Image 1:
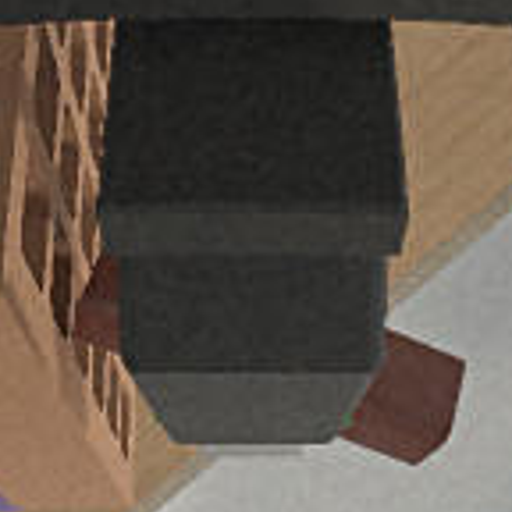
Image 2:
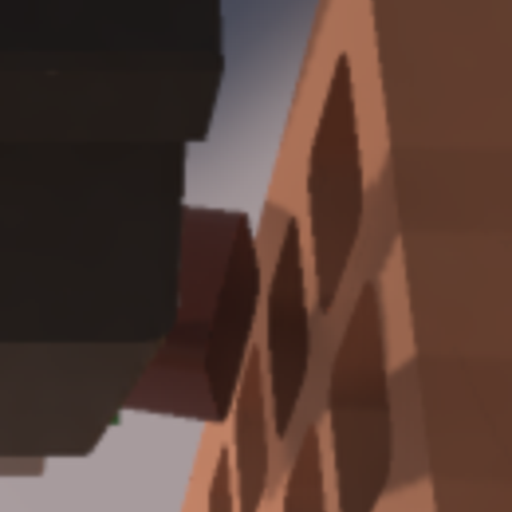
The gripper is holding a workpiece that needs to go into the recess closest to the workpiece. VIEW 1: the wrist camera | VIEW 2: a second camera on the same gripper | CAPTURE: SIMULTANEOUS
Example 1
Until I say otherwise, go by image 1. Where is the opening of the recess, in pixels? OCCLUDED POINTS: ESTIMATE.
(61, 279)
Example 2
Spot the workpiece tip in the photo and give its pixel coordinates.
(91, 280)
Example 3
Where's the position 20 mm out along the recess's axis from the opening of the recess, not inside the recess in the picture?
(174, 277)
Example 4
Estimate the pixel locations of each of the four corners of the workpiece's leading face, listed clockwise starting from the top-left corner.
(115, 214), (101, 262), (68, 343), (79, 300)
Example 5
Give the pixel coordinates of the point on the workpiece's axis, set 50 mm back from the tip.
(353, 379)
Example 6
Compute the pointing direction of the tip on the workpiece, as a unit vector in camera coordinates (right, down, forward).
[-0.93, -0.33, -0.17]
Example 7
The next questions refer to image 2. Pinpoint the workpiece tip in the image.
(234, 320)
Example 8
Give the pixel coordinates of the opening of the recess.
(286, 330)
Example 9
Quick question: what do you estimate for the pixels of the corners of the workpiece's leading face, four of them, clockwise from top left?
(245, 199), (262, 284), (224, 434), (203, 361)
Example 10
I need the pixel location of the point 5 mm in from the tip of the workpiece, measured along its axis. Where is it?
(187, 314)
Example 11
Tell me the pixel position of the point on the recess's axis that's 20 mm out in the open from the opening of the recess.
(92, 330)
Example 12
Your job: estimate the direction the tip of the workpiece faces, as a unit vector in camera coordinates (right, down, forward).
[0.93, 0.18, -0.33]
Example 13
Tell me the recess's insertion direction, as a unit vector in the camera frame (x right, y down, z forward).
[1.00, 0.00, 0.00]
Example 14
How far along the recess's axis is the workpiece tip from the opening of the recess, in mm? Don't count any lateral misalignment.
5.4 mm
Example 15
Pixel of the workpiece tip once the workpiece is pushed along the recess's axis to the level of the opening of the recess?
(287, 320)
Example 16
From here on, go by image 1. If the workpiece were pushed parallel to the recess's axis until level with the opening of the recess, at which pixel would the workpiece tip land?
(60, 281)
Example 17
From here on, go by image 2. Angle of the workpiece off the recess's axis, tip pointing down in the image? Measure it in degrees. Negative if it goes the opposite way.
+7.5
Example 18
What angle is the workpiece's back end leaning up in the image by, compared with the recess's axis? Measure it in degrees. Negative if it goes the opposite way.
+7.5
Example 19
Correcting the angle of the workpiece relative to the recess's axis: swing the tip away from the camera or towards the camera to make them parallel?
Away
